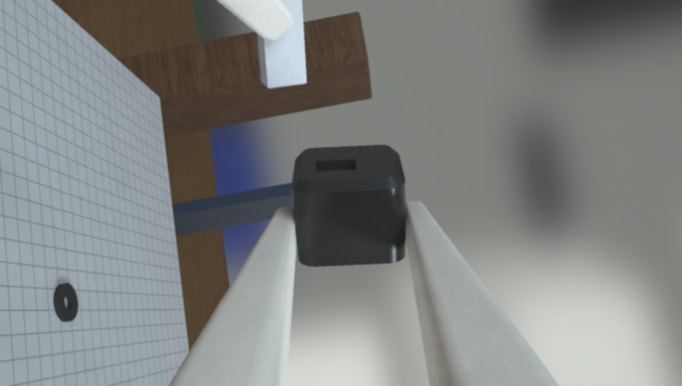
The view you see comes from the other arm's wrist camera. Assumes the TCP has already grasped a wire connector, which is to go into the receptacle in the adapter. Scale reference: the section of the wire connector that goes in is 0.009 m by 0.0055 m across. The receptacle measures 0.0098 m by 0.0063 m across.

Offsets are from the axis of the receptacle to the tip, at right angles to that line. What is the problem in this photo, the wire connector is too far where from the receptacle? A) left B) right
A
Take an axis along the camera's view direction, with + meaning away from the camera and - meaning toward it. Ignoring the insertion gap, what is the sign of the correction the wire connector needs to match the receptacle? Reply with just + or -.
+
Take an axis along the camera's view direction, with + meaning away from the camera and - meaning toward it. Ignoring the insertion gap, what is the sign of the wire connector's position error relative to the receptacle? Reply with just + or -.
-
